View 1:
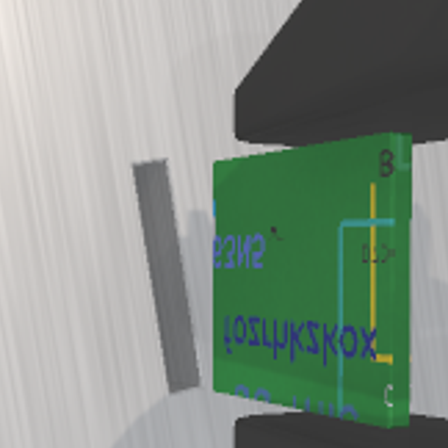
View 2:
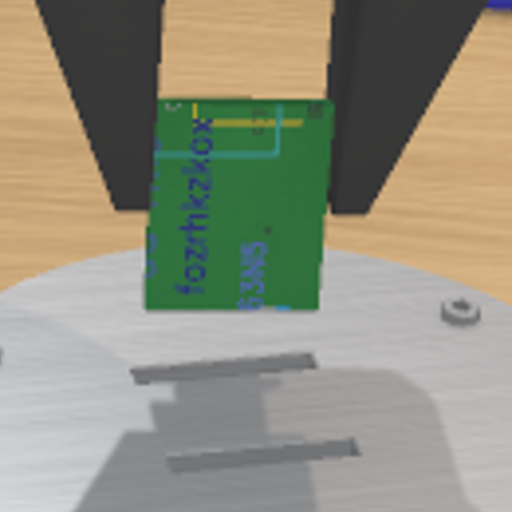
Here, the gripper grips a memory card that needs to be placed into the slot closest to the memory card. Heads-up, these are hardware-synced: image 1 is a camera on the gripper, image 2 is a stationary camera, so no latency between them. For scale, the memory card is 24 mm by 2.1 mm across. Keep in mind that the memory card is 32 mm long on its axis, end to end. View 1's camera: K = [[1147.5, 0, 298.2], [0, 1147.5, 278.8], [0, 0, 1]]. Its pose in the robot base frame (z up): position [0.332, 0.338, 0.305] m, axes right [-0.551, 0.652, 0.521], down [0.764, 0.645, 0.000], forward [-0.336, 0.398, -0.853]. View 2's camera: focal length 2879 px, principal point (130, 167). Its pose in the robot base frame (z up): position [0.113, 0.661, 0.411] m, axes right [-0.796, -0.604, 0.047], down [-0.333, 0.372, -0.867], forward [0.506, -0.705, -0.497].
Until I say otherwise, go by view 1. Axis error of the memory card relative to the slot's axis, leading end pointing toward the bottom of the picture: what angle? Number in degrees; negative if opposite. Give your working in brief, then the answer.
Leading end at (220, 276)
30 mm back along its center line: (387, 280)
If it were straight, that would be at (388, 275)
The difference has a component of 4.5 px toward the bottom of the picture
At about 12.08 px/mm, that's 4.5 / 12.08 = 0.4 mm
Its tail end leans asin(0.4 / 30) = 1° that way, so its leading end points toward the top of the picture
So: -1
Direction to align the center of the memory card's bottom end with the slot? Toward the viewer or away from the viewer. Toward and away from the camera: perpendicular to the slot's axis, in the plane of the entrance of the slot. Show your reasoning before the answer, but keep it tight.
View 1: leading end at (220, 276), slot at (168, 277)
View 2: leading end at (230, 307), slot at (224, 367)
Let g be the gap along the axis, d the offset away from view 1's camera, and s the offset downward in view 1
s ≈ -0.1 mm
In view 1 it looks 5.4 mm out along the axis: 0.42 g + 0.91 d = 5.4
In view 2 it looks 8.2 mm out along the axis: 0.83 g - 0.55 d - 0.07 s = 8.2
Solving: g = 10.6 mm, d = 1.1 mm
So: Toward
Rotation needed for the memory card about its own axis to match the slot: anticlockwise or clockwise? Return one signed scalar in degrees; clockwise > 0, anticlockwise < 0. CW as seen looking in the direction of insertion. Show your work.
Across its leading end, its midline runs from (220, 390) to (221, 162)
Matched to the slot, that would run from (237, 387) to (203, 162)
So it's rolled about 10° clockwise
So: -10
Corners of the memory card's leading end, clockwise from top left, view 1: (212, 161), (230, 162), (229, 389), (211, 390)
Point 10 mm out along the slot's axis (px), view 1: (209, 277)
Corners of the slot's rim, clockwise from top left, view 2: (131, 367), (309, 351), (317, 367), (137, 383)
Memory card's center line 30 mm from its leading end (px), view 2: (242, 114)
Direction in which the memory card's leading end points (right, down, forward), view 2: [-0.03, 0.87, 0.49]
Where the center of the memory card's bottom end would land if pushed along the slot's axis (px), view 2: (225, 371)
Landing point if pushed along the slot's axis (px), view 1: (177, 276)
